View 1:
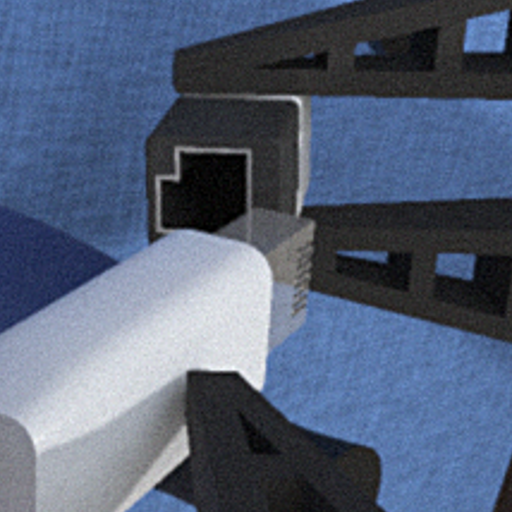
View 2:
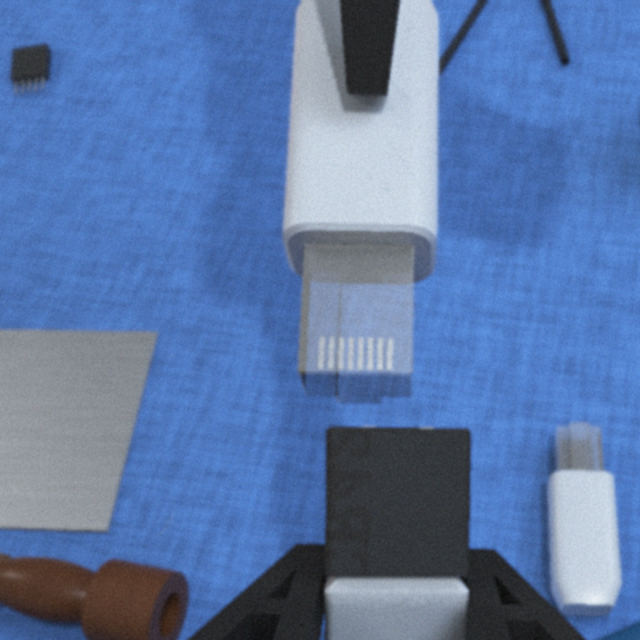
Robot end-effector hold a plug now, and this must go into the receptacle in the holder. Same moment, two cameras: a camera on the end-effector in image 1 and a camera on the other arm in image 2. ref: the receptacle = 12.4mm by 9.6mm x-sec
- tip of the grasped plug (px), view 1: (282, 264)
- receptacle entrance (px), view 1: (213, 206)
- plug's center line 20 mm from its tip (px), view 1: (189, 332)
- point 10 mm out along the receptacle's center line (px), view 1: (196, 239)
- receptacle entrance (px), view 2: (396, 427)
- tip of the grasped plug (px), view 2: (356, 386)
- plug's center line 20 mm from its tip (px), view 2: (362, 218)
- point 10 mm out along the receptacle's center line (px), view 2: (397, 340)
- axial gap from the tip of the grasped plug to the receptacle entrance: 4.2 mm
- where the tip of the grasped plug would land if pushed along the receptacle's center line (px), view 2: (356, 426)
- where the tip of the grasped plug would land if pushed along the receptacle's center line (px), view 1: (286, 249)

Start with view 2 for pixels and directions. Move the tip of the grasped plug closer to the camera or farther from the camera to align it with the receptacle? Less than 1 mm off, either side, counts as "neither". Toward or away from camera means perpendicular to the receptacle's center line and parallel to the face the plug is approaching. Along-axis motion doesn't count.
farther

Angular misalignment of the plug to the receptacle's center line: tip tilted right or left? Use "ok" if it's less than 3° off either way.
ok

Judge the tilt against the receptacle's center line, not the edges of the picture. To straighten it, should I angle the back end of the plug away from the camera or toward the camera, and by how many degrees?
Toward the camera, 19 degrees

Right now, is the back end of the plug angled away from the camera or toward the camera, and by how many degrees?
Away from the camera, 19 degrees
